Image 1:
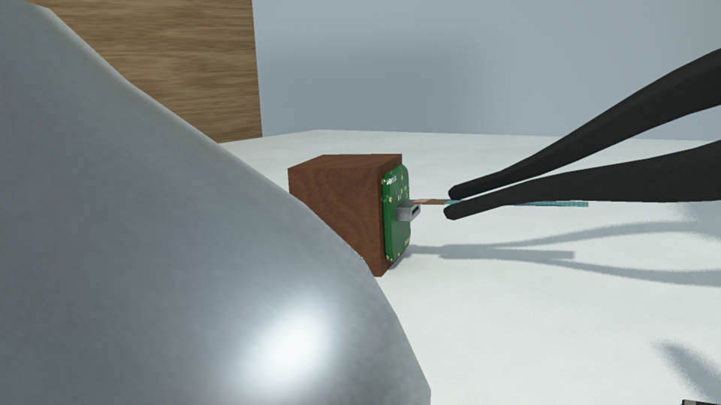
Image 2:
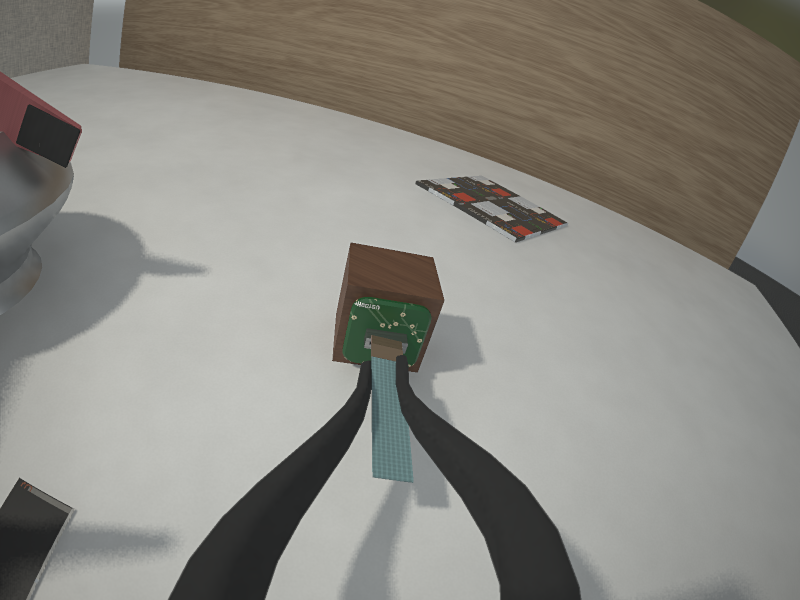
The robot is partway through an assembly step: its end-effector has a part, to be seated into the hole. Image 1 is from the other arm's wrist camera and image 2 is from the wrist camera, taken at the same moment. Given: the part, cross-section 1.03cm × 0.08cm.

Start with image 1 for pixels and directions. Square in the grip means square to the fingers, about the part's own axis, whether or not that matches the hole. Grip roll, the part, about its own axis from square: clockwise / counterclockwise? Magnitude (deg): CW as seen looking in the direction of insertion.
clockwise, 29 deg
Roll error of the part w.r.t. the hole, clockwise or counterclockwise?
clockwise
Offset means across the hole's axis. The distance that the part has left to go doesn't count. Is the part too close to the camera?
Yes.
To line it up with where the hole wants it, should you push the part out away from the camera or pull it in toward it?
Push out
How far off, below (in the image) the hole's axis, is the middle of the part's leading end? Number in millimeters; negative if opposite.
-2.8
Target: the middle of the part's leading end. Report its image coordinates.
[415, 201]
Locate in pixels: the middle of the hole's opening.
[415, 210]
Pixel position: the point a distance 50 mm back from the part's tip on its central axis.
[580, 204]
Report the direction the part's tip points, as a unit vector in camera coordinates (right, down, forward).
[-0.95, -0.02, 0.30]
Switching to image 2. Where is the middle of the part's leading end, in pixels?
[386, 339]
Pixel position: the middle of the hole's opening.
[386, 345]
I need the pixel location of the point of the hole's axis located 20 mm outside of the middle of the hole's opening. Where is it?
[388, 390]
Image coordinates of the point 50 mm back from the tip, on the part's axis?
[392, 471]
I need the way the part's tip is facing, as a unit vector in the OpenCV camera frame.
[-0.05, -0.58, 0.81]
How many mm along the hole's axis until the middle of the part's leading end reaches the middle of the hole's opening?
0.2 mm
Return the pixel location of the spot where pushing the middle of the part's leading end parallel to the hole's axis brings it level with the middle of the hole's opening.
[386, 338]
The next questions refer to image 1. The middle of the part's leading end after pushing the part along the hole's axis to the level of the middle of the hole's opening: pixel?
[415, 201]
